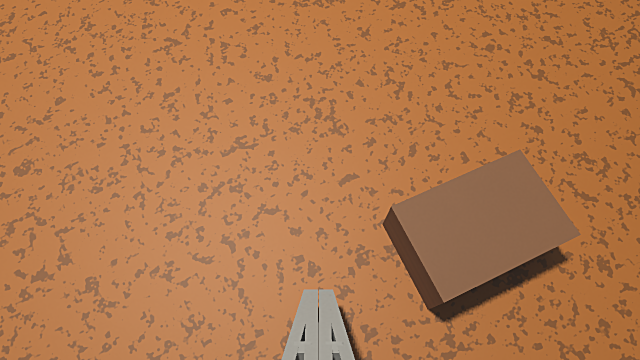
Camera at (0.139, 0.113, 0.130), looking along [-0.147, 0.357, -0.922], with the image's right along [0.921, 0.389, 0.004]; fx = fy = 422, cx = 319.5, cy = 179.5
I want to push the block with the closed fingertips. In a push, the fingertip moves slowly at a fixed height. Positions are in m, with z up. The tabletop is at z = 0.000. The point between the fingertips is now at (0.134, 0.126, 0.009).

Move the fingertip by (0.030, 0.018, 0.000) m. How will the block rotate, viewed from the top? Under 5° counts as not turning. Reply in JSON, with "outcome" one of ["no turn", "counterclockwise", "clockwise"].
{"outcome": "counterclockwise"}

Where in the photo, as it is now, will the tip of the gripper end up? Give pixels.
(441, 282)

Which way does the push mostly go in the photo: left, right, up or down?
right
